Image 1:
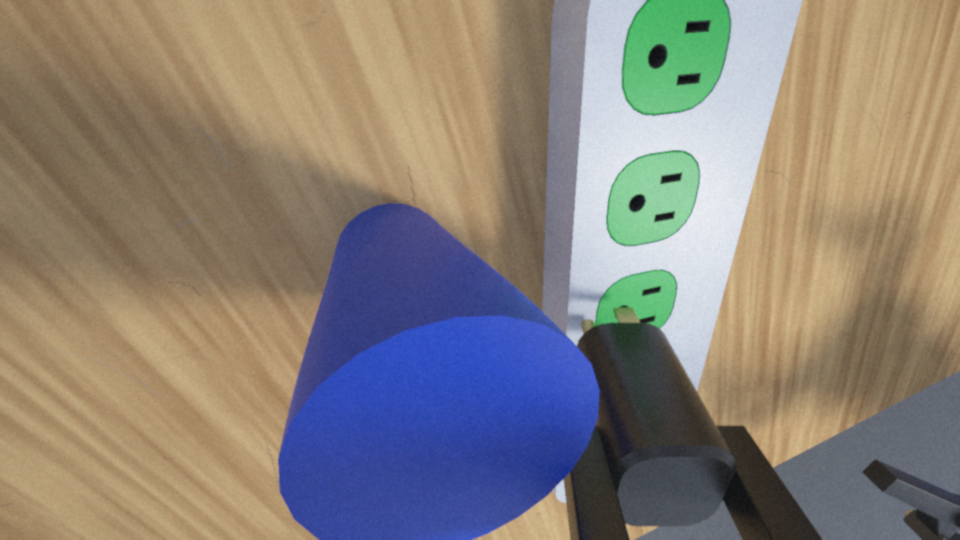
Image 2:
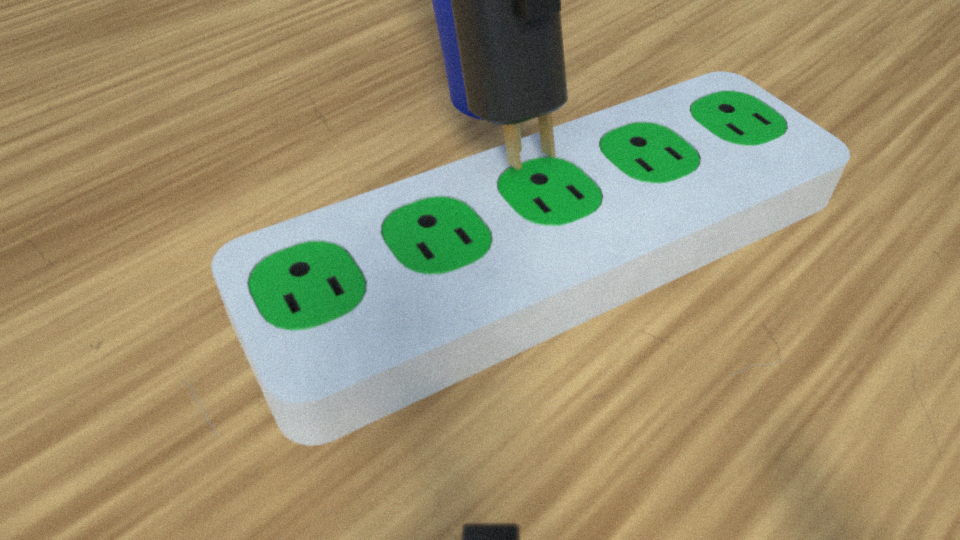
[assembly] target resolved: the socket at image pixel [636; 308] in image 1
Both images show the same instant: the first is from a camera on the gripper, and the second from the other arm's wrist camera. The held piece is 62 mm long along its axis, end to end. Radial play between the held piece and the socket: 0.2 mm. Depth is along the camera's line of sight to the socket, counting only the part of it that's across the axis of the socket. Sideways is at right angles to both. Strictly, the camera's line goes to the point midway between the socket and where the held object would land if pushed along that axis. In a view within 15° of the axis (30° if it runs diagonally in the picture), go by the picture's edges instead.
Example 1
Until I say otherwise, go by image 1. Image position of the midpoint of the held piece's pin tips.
(604, 323)
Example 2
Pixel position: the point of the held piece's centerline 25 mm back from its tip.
(624, 375)
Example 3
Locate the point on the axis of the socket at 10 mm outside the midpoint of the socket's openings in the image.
(653, 324)
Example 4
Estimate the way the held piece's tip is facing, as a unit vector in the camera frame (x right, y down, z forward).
[0.00, -0.51, 0.86]
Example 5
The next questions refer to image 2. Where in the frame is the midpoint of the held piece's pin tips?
(524, 156)
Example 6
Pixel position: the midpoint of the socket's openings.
(549, 189)
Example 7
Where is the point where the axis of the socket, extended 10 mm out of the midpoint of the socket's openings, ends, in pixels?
(552, 164)
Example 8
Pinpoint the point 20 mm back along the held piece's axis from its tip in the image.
(516, 97)
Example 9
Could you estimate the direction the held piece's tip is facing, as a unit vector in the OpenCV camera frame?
[0.15, 0.84, 0.52]
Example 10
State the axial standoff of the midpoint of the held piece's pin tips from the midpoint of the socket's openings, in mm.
3.3
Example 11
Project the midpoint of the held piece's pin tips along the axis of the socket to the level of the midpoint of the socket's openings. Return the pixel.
(523, 164)
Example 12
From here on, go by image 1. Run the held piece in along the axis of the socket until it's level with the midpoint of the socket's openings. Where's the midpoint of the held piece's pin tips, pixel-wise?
(599, 318)
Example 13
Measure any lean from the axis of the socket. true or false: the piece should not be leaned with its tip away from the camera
true
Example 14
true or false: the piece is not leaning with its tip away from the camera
false
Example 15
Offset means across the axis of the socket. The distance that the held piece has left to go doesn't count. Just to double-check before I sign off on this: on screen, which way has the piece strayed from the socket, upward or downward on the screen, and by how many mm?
Downward, 11.4 mm
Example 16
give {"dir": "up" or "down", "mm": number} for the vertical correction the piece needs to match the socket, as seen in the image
{"dir": "up", "mm": 11.4}
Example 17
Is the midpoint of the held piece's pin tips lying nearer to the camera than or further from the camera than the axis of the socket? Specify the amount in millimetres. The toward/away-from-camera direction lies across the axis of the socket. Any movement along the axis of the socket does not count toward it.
9.3 mm nearer
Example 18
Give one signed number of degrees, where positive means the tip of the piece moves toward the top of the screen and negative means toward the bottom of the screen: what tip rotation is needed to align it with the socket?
-13
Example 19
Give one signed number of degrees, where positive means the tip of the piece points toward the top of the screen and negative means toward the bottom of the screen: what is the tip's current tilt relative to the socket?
13
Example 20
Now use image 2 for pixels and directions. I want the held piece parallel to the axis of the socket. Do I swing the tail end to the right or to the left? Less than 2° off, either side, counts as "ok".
Right
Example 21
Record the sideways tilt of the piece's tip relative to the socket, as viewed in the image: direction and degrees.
Right, 11°
